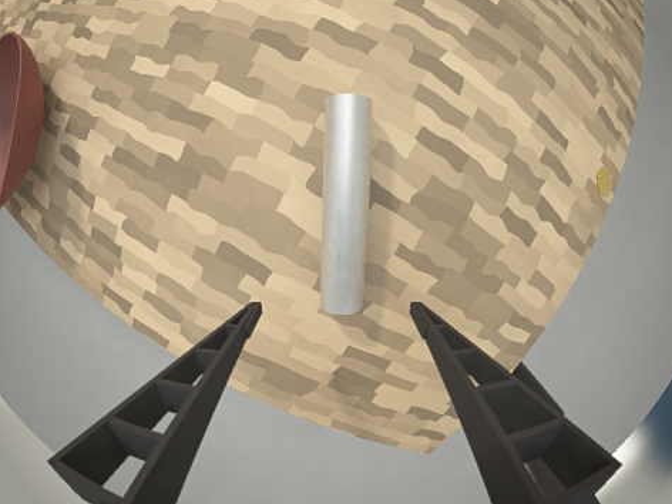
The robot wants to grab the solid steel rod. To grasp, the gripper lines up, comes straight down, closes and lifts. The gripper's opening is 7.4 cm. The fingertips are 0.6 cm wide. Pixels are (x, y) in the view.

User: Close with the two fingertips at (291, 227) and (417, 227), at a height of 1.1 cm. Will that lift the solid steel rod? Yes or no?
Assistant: Yes
